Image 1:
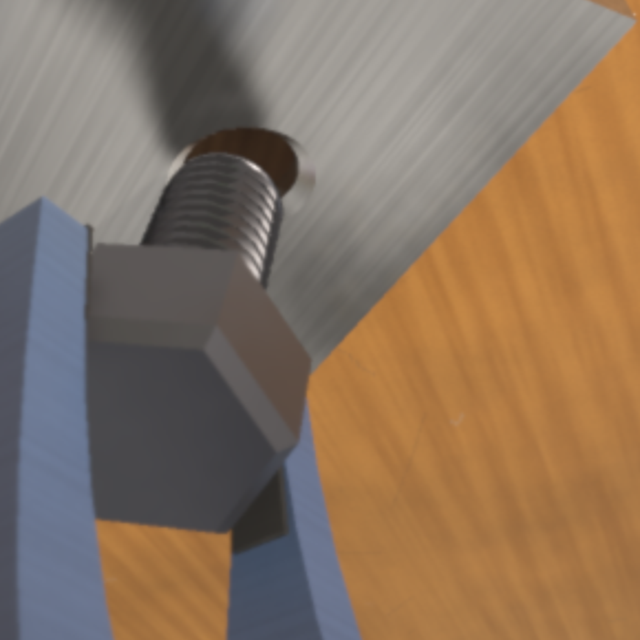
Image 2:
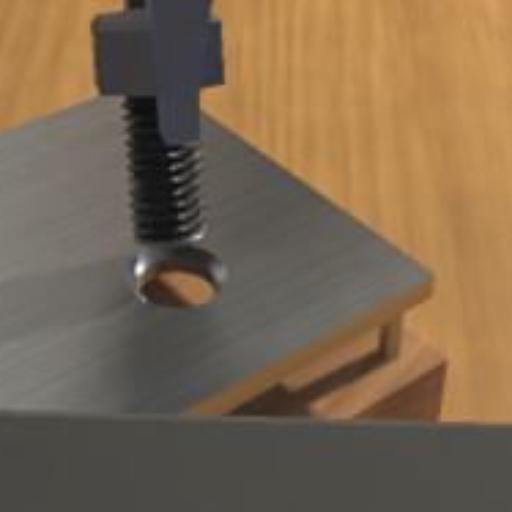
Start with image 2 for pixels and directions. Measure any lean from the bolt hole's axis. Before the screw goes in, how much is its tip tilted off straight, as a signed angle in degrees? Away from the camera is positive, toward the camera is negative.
-21.1°
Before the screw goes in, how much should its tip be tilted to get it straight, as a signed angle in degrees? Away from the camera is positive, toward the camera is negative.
+21.1°
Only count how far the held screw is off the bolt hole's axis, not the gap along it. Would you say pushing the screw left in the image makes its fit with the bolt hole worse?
Yes
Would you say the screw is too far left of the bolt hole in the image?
Yes
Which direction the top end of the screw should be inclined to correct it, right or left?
It should be inclined to the right.
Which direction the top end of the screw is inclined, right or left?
It is inclined to the left.
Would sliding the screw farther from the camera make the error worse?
Yes
